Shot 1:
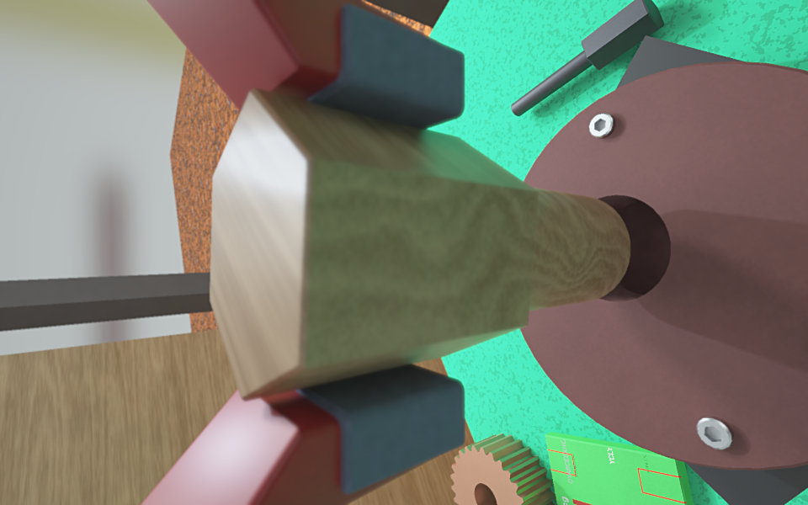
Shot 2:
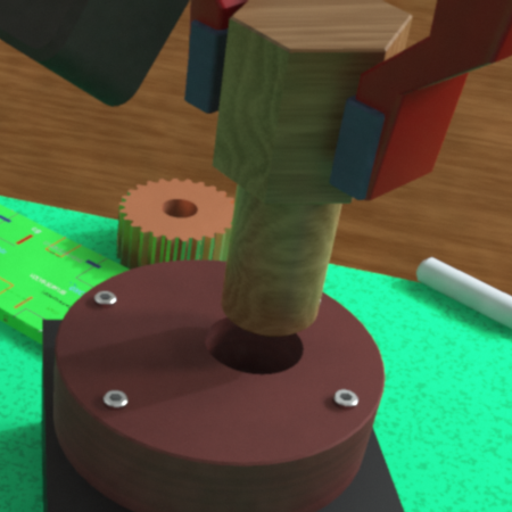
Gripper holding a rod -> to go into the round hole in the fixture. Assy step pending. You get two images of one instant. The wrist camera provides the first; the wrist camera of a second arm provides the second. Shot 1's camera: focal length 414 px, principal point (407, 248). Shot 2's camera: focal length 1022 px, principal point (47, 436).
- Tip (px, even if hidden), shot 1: (579, 248)
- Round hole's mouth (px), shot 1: (612, 248)
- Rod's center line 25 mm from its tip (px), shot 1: (516, 248)
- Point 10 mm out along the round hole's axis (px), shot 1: (590, 248)
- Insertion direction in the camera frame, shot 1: [0.80, -0.01, 0.60]
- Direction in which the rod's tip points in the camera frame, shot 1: [0.78, 0.00, 0.63]
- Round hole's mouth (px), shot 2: (254, 343)
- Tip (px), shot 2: (268, 311)
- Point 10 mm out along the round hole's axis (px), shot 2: (259, 313)
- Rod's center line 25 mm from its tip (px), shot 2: (282, 232)
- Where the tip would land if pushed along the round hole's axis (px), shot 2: (262, 339)
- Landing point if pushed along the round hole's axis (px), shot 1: (599, 248)

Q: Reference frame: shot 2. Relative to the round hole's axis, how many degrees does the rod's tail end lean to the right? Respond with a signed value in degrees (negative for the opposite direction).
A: -1

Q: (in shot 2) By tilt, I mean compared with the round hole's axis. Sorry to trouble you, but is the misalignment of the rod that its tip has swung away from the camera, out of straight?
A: Yes

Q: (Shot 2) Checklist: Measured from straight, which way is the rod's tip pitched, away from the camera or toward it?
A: The tip is pitched 2° away from the camera.

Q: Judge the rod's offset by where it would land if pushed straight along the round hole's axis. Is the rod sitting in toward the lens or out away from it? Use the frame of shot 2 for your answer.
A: out
